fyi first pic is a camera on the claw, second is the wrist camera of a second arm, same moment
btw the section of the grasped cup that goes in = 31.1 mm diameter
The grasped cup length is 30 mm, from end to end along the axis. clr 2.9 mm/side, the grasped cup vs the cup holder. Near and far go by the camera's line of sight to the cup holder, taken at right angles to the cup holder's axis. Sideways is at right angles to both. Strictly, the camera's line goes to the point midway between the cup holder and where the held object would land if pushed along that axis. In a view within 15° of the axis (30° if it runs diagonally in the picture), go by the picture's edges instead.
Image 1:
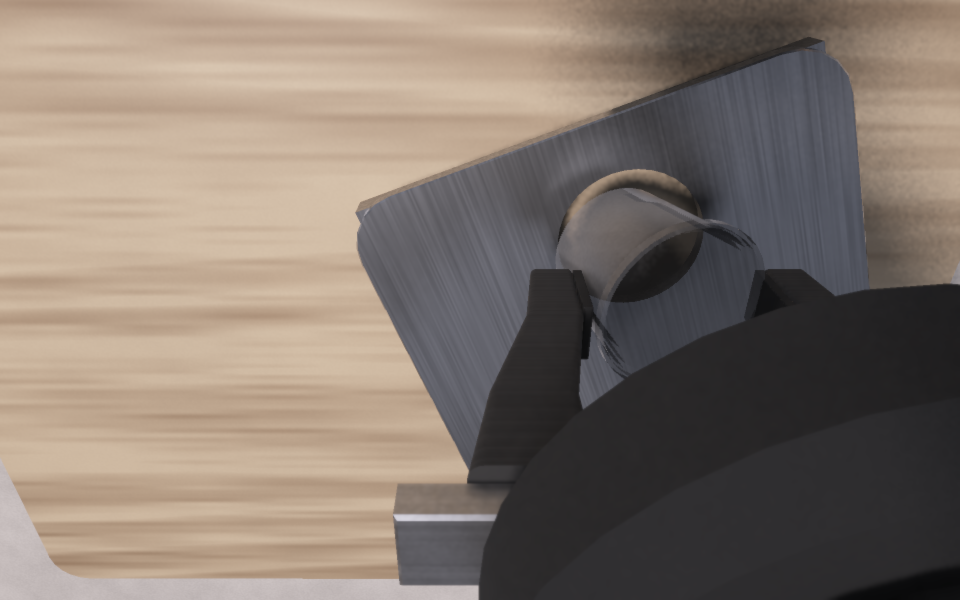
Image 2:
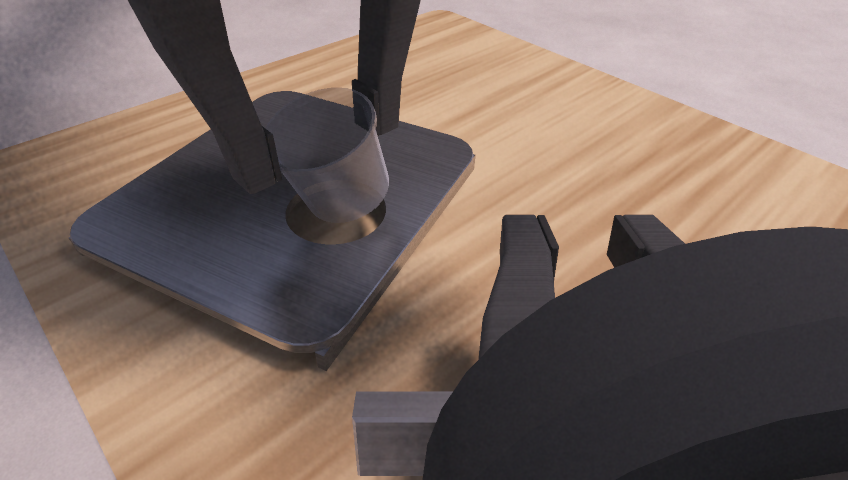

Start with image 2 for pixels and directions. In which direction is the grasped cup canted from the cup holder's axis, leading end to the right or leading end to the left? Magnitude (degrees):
14.6° right
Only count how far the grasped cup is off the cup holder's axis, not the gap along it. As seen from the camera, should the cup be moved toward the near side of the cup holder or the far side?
near
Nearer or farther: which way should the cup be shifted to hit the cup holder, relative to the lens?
Nearer
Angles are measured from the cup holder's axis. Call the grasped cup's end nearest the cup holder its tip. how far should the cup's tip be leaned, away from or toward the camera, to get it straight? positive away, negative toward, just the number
-8.7°
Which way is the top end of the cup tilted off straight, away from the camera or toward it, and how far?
Toward the camera, 8.7 degrees
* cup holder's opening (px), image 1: [630, 239]
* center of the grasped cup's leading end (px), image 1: [614, 249]
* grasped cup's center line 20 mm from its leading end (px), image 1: [657, 286]
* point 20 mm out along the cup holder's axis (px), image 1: [648, 275]
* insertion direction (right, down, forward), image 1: [0.00, -0.49, 0.87]
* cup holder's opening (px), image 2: [336, 209]
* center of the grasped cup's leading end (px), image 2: [347, 188]
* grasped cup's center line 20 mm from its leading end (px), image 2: [328, 149]
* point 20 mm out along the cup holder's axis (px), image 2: [330, 165]
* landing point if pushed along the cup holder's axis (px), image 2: [349, 204]
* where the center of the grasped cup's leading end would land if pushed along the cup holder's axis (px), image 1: [609, 236]
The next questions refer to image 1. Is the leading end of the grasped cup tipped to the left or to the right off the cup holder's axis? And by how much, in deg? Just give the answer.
14.4° left
